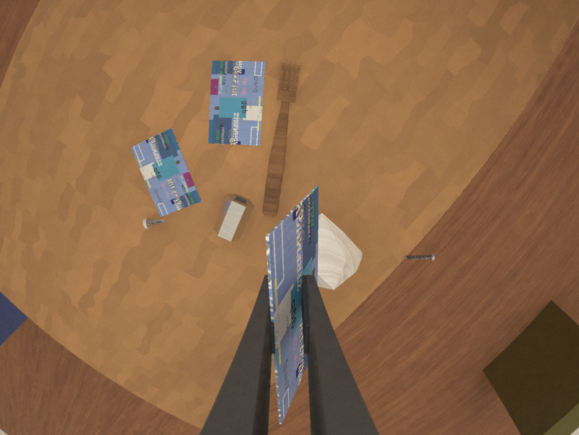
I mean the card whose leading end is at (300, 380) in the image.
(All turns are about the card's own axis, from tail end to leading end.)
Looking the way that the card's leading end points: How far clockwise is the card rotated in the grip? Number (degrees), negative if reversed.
19
